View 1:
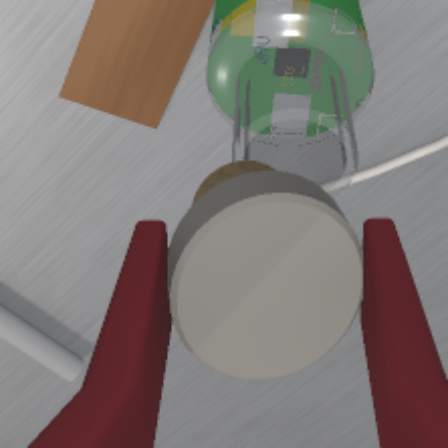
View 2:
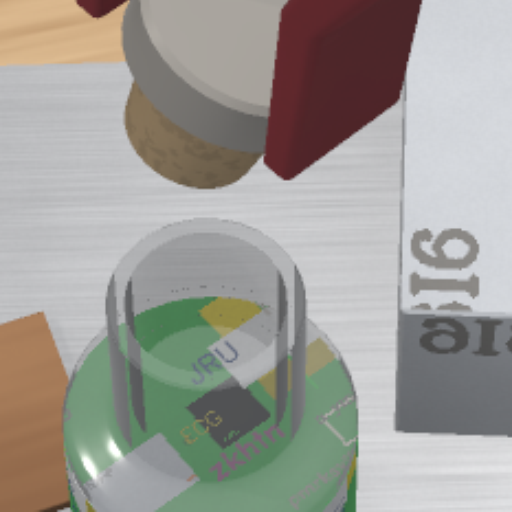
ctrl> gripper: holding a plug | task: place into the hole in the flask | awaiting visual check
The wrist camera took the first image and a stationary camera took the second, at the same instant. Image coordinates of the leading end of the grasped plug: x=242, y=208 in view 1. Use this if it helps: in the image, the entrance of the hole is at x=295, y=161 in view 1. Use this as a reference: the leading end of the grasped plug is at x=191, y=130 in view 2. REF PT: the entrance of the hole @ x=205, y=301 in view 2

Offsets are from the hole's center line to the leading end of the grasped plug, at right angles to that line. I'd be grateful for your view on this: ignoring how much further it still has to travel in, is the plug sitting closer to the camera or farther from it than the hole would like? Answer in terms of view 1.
closer
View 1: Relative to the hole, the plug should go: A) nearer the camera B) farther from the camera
B
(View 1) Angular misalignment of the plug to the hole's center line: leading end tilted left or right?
Left
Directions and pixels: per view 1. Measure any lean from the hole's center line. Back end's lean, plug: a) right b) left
a
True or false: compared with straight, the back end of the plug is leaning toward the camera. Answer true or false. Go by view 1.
true
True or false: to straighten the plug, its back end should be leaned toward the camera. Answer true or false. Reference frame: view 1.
false
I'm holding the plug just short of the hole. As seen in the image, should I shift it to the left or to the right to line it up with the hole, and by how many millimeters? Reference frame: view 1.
To the right, 11.2 mm
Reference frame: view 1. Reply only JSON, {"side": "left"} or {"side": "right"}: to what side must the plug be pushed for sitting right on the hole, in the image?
{"side": "right"}
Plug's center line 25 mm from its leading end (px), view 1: x=269, y=285
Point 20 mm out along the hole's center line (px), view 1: x=299, y=229
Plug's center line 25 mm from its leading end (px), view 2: x=251, y=23
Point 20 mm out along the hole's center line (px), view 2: x=202, y=223
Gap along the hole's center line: 22.6 mm
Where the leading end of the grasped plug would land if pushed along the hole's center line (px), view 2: x=194, y=220
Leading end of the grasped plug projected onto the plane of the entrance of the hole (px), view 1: x=244, y=132
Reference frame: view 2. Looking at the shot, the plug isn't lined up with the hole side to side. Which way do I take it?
Right
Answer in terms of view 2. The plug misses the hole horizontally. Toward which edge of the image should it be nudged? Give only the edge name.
right
